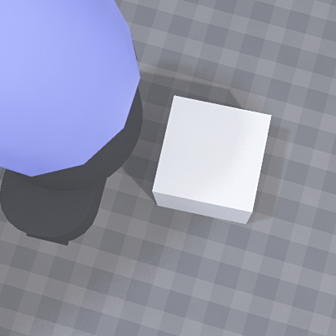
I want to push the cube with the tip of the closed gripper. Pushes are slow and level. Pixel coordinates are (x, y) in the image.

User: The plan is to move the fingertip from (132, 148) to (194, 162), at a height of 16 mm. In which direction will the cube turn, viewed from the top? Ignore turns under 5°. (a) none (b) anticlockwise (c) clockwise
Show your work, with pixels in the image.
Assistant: In the image, it goes mostly right.
The center of mass is at (211, 162).
The push's line passes through the center of mass.
Pushing right, through the center of mass, slides it with almost no turn.
Answer: a
